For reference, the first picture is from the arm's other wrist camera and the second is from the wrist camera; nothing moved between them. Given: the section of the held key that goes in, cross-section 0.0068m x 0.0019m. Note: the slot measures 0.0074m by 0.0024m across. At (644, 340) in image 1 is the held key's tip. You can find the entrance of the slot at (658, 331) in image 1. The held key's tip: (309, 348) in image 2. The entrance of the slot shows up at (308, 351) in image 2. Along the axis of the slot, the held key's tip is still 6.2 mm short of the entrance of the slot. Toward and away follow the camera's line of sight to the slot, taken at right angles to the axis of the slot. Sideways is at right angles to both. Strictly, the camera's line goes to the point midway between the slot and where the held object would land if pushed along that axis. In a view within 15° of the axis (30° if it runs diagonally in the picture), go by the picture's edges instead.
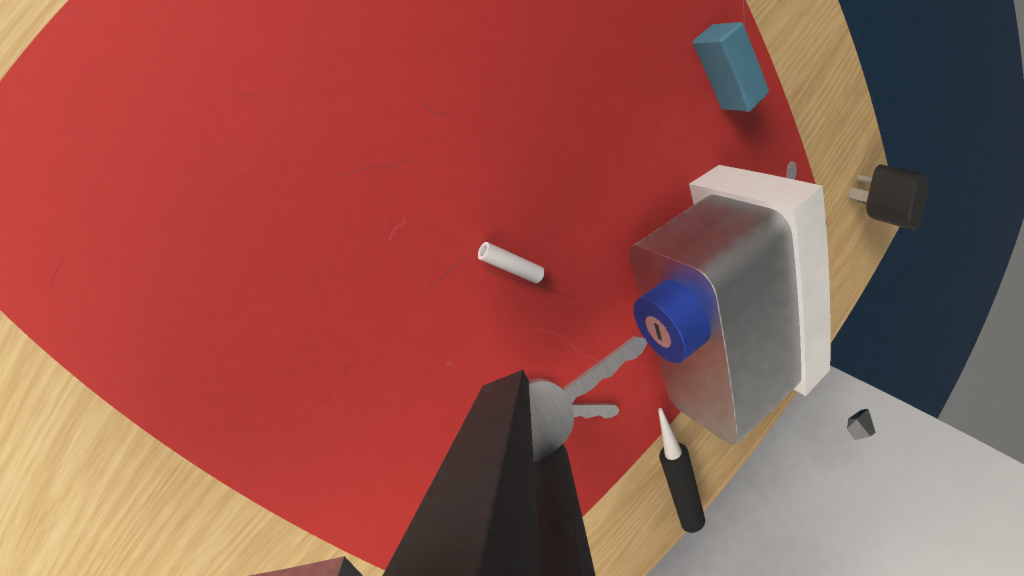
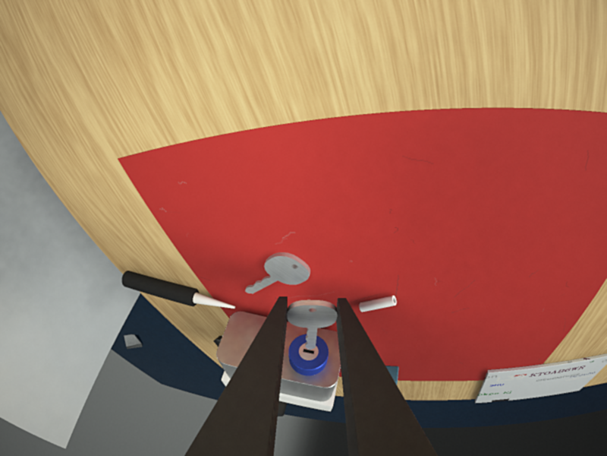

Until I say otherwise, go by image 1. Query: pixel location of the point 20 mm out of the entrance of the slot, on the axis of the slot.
(614, 364)
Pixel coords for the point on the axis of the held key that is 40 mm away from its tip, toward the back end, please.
(551, 409)
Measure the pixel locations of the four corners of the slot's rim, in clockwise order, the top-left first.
(653, 322), (658, 324), (662, 341), (658, 338)
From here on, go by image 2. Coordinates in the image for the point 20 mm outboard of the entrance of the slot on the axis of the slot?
(309, 339)
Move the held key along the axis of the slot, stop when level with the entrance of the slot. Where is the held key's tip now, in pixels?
(309, 351)
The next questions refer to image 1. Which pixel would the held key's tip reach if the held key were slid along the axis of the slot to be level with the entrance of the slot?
(657, 330)
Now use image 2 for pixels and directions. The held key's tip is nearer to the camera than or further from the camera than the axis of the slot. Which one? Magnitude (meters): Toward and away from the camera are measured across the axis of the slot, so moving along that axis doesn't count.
0.000 m
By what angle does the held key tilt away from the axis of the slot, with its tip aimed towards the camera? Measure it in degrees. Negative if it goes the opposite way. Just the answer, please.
-1
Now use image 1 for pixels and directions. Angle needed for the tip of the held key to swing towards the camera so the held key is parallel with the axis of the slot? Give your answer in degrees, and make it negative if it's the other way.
0
